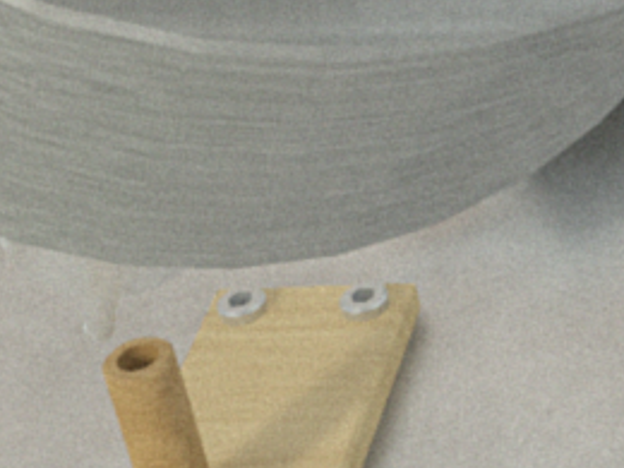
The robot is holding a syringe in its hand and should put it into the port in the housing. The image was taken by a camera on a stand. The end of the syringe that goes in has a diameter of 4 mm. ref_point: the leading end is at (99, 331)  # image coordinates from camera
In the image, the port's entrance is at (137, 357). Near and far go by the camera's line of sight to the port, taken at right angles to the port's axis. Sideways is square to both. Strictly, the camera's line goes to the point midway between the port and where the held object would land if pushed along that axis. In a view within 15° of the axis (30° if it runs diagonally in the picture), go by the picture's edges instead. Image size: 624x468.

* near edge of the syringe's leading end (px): (101, 342)

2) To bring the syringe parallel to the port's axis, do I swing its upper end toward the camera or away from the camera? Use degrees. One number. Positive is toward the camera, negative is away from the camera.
-17

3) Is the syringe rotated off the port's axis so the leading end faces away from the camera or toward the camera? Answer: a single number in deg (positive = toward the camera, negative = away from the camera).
-17
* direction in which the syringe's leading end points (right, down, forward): [-0.23, 0.75, 0.62]

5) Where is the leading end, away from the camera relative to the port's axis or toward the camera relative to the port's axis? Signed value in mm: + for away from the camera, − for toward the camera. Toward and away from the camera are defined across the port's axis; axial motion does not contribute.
-2.4

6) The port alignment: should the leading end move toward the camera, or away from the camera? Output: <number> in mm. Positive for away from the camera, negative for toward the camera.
+2.4
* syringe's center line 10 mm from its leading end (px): (102, 275)
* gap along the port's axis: 7.0 mm
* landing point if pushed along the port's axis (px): (113, 378)
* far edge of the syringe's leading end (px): (96, 320)
